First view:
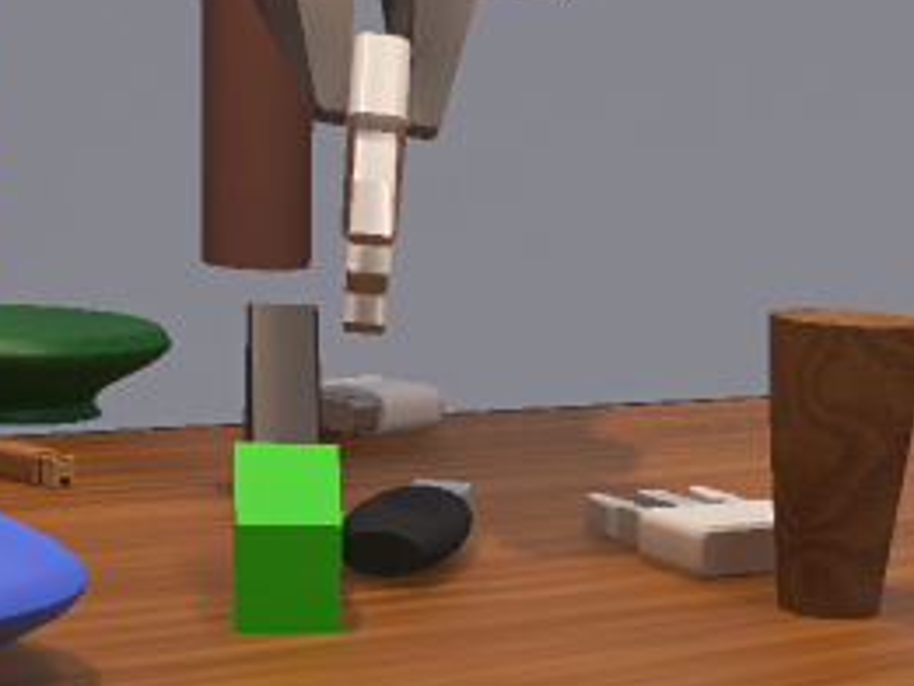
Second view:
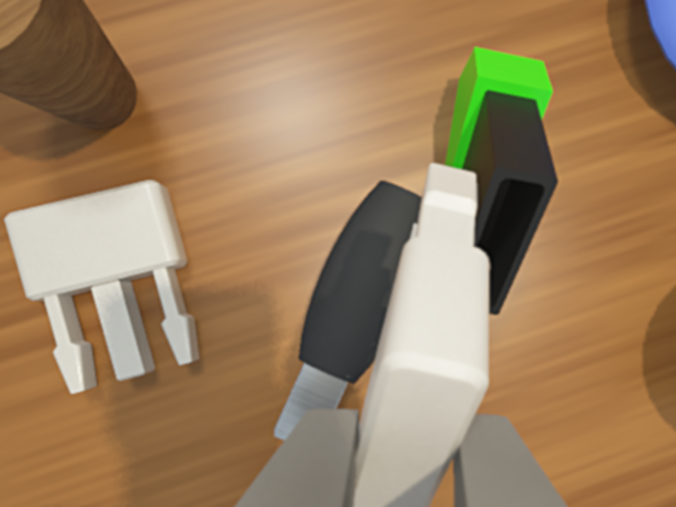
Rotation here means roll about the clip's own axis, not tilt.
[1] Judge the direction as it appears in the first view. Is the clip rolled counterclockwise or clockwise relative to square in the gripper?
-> Counterclockwise

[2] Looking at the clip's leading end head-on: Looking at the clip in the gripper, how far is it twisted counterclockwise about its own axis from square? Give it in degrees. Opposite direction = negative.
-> 10.3

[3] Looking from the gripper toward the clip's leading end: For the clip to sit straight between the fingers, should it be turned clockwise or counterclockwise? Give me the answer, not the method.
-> Counterclockwise

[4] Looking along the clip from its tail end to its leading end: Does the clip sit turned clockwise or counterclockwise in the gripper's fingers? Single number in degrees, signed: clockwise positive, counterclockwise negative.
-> 10.3
